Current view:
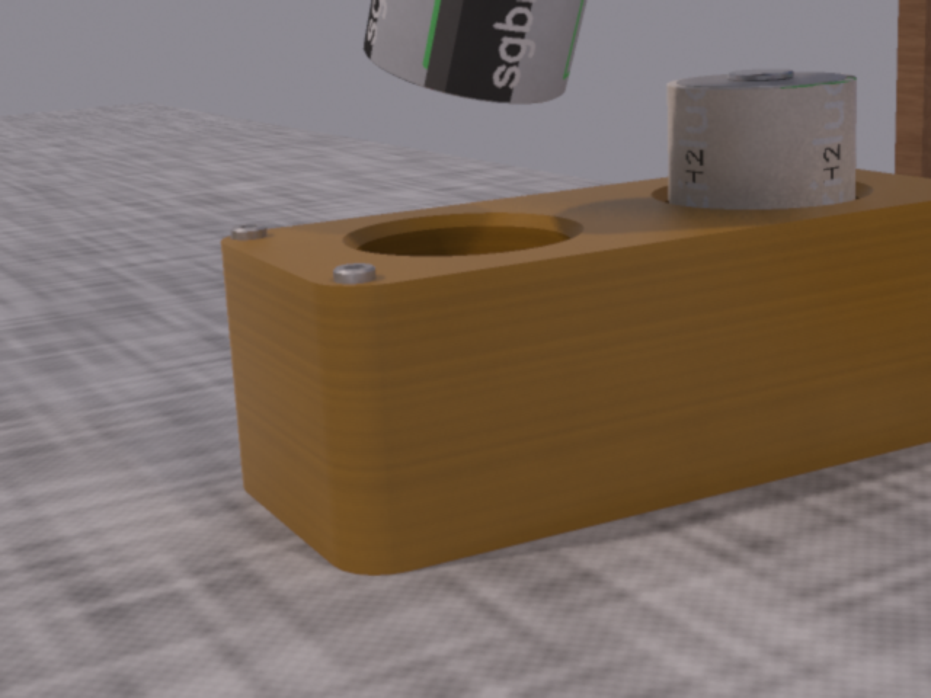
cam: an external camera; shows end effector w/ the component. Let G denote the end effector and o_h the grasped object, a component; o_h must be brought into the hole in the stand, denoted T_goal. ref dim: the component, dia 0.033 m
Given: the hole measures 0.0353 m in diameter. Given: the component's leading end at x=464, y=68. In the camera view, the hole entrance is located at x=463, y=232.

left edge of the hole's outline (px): x=354, y=238
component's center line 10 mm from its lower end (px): x=477, y=6
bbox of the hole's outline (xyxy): [354, 214, 571, 253]
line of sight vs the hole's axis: 80°
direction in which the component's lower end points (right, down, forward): [-0.20, 0.87, 0.45]
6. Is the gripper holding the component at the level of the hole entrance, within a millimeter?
no
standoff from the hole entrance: 26.2 mm
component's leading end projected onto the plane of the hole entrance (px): x=472, y=230
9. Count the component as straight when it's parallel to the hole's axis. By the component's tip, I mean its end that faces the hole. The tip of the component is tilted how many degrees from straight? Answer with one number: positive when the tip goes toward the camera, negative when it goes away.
-13°
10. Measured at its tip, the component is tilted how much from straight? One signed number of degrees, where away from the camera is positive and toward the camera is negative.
+13°
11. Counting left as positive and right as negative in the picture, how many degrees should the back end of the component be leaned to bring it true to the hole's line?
14°
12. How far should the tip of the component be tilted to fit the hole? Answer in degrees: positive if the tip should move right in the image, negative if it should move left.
+14°
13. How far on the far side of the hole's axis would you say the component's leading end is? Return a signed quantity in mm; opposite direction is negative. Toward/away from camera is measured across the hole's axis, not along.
2.3
